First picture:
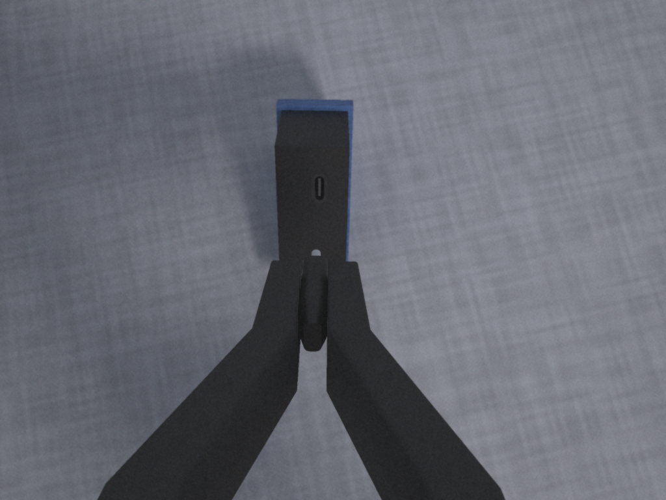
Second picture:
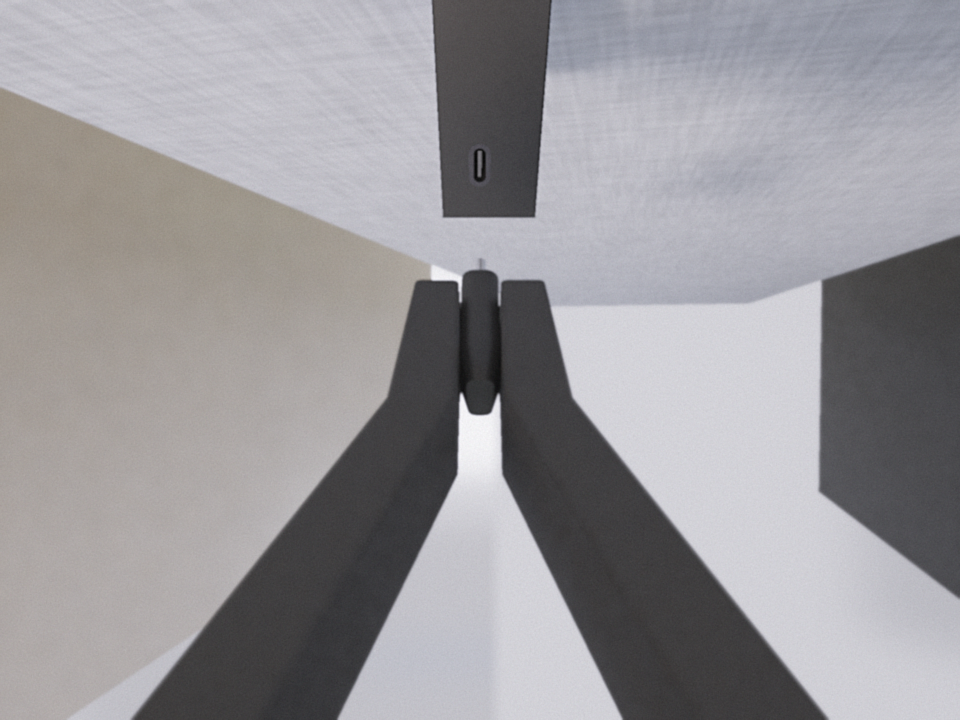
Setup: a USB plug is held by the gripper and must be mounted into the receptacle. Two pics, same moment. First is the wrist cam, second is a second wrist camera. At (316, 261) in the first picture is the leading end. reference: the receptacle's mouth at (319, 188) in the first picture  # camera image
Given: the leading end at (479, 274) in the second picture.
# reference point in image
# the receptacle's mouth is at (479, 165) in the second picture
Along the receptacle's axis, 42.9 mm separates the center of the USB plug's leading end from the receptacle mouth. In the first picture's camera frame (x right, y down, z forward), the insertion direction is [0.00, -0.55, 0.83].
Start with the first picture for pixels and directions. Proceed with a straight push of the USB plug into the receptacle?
Yes. It's lined up and straight, so guide it straight in.
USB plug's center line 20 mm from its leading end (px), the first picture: (313, 307)
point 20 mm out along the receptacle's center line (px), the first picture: (318, 218)
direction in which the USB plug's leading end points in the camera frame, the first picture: [0.00, -0.55, 0.83]
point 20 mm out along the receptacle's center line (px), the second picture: (479, 210)
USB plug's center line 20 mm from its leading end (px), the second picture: (480, 348)
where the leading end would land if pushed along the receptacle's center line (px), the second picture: (479, 165)
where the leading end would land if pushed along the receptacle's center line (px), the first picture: (319, 188)
